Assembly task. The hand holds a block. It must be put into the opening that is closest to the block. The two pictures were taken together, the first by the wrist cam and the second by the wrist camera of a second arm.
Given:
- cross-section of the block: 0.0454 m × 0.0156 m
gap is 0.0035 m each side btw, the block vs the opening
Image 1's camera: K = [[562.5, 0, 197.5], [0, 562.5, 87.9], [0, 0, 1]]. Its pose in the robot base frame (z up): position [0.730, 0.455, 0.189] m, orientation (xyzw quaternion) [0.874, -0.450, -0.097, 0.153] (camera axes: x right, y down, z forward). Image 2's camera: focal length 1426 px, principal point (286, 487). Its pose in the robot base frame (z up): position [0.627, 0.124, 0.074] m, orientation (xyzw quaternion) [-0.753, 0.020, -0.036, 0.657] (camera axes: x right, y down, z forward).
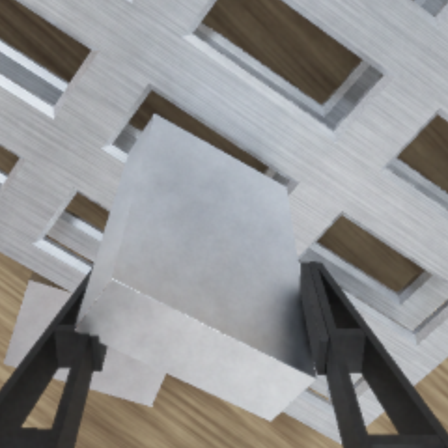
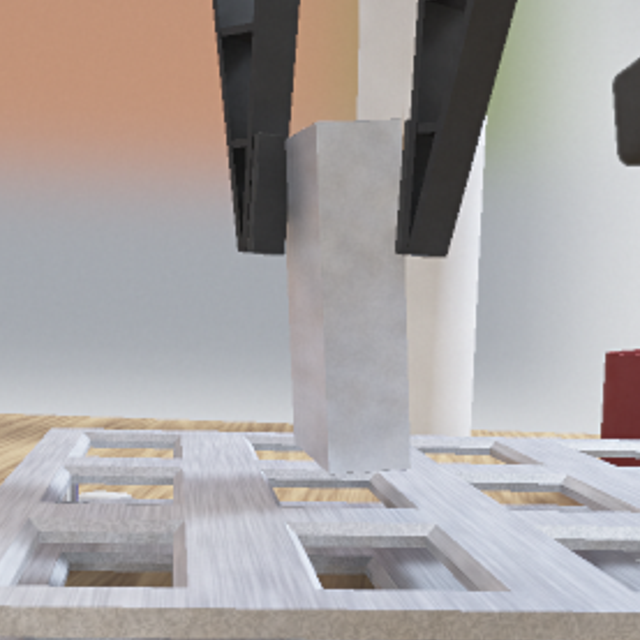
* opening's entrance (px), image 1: (201, 165)
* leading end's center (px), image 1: (208, 170)
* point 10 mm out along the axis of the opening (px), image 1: (200, 182)
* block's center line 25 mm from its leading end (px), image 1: (204, 224)
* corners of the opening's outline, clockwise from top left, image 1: (150, 91), (291, 184), (247, 233), (110, 147)
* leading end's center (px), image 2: (348, 455)
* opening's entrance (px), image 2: (332, 487)
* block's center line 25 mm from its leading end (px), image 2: (343, 331)
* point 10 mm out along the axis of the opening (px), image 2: (333, 438)
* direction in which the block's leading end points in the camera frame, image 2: [0.04, 0.98, 0.17]
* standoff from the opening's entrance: 6.6 mm
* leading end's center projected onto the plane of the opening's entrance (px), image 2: (347, 487)
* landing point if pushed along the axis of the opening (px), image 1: (208, 159)
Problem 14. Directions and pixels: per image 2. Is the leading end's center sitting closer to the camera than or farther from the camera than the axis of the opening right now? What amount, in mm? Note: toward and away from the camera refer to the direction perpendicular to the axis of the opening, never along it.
0.1 mm closer
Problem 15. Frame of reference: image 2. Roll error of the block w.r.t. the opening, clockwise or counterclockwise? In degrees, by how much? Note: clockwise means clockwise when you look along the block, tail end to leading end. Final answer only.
4° counterclockwise
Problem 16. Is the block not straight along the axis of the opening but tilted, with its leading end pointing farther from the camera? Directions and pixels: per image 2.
yes
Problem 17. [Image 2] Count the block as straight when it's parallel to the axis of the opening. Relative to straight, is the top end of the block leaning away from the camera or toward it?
It leans 2 degrees toward the camera.
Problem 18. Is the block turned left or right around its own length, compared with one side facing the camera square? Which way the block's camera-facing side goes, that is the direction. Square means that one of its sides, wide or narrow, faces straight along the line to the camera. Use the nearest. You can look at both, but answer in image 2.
right
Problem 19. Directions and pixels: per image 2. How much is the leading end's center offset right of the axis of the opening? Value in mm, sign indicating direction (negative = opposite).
3.1
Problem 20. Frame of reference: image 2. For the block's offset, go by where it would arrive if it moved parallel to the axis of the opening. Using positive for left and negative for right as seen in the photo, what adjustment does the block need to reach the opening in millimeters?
+3.1 mm
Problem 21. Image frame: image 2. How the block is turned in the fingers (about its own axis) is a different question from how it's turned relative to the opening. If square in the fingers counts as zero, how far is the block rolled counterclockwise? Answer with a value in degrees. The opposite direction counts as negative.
-32
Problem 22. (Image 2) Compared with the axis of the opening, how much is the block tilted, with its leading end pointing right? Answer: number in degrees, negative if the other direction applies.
4
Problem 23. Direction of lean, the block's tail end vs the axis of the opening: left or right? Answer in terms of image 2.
left
